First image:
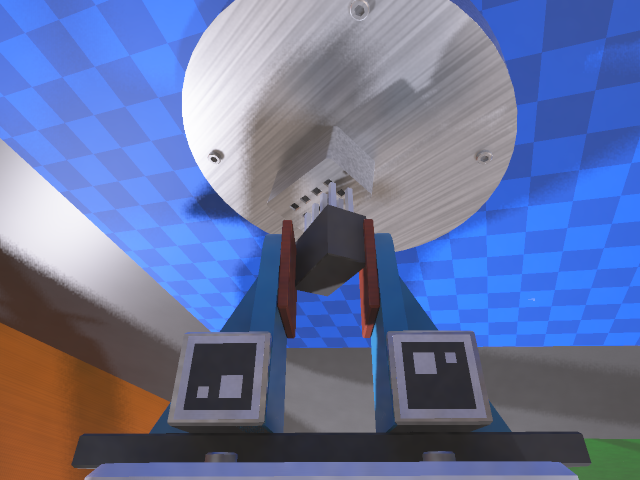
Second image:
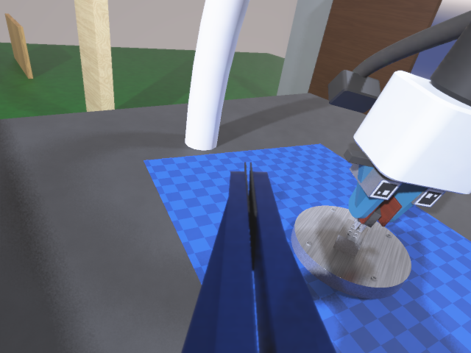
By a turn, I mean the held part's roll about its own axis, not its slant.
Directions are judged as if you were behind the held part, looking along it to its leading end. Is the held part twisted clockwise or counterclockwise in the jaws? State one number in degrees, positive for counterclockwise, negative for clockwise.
-28
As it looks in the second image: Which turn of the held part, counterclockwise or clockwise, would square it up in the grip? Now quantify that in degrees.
Counterclockwise, 28 deg
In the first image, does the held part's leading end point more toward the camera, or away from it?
Away
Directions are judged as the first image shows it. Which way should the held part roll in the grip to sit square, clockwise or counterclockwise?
Counterclockwise
